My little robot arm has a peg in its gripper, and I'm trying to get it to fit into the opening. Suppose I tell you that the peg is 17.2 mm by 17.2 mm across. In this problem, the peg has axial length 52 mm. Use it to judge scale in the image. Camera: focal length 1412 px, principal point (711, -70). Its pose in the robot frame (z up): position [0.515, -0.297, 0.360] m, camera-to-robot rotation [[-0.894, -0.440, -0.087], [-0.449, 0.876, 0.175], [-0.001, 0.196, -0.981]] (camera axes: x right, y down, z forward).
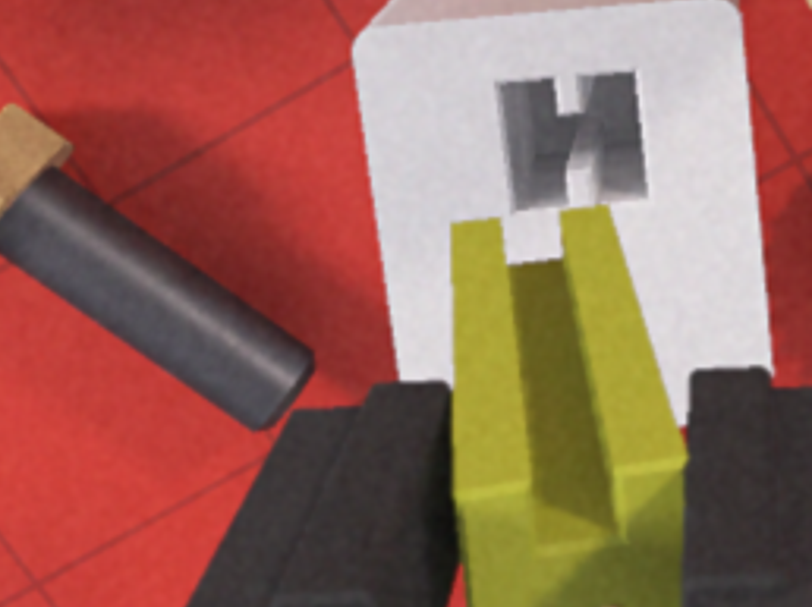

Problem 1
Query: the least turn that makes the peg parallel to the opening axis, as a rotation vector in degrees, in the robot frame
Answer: [-5, 10, 0]
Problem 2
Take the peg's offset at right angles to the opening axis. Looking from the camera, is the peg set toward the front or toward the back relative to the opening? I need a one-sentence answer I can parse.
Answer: It is set toward the front.
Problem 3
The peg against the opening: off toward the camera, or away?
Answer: toward the camera
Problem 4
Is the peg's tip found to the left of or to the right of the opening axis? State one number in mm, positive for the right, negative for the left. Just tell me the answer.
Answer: 0.0
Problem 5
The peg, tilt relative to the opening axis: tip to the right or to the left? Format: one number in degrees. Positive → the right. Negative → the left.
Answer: -10
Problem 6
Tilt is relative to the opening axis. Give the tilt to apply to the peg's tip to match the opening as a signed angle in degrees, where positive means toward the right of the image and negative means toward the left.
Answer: +10°
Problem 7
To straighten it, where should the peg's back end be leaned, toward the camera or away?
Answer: It should be leaned away from the camera.
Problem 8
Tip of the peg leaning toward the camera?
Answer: No
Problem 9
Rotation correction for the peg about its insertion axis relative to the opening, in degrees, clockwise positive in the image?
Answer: -2
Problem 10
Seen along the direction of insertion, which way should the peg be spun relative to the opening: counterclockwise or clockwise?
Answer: It should be spun counterclockwise.
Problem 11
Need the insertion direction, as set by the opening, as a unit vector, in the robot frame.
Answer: [0.00, 0.00, -1.00]
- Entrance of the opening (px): (574, 143)
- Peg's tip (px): (535, 284)
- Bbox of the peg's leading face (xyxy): [456, 208, 611, 360]
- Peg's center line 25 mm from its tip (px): (553, 399)
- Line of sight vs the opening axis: 21 degrees
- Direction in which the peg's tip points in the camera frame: [-0.19, -0.19, 0.96]
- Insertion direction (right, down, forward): [0.00, -0.20, 0.98]
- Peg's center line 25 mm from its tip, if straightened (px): (502, 403)
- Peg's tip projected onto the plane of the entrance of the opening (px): (577, 133)
